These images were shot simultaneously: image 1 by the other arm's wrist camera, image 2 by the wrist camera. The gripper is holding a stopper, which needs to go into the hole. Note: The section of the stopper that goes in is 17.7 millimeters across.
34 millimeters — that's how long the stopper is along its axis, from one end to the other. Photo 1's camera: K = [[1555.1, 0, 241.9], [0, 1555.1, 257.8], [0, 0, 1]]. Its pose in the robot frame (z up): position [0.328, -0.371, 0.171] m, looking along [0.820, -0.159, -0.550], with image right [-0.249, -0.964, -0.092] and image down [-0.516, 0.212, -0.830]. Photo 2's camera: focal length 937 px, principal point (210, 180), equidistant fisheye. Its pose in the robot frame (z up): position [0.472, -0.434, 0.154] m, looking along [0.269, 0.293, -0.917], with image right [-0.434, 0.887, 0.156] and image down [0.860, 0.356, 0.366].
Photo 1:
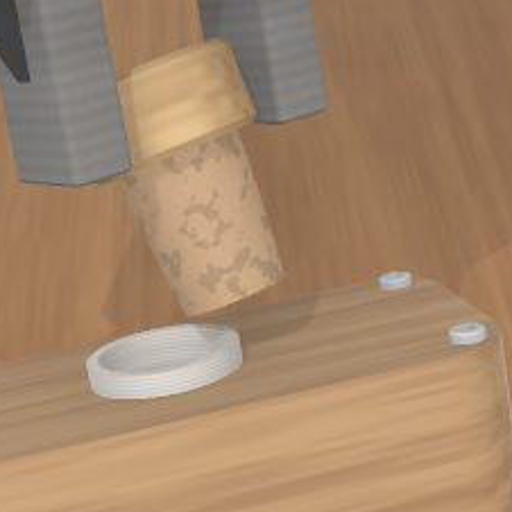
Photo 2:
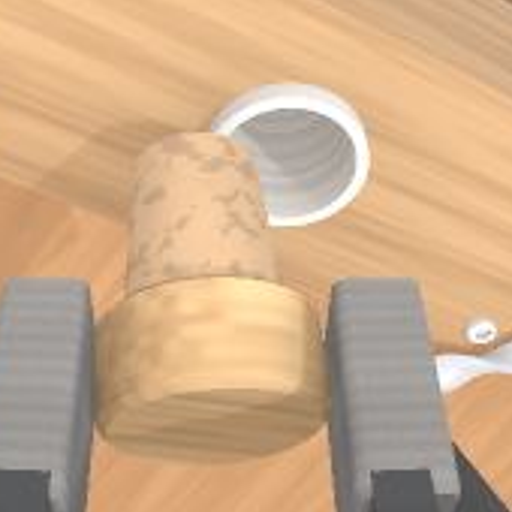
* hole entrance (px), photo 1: (162, 349)
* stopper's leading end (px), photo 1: (235, 295)
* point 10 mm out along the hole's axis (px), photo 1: (148, 279)
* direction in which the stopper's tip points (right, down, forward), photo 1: [0.38, 0.92, 0.08]
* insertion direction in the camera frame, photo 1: [0.17, 0.96, 0.24]
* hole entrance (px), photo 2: (287, 165)
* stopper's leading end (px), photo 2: (194, 170)
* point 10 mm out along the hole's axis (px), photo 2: (293, 217)
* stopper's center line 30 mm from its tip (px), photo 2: (212, 399)
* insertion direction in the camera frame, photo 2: [0.00, -0.63, 0.77]
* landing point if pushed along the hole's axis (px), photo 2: (194, 149)
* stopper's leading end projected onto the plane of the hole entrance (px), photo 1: (240, 324)
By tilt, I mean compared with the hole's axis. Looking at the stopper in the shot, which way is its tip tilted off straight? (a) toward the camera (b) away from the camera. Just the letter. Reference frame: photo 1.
a
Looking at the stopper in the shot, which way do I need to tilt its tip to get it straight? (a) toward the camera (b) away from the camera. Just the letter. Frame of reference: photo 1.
b
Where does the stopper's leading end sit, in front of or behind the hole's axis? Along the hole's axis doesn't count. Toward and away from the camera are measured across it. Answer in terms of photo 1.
behind
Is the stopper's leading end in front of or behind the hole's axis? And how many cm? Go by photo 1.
behind, 0.5 cm
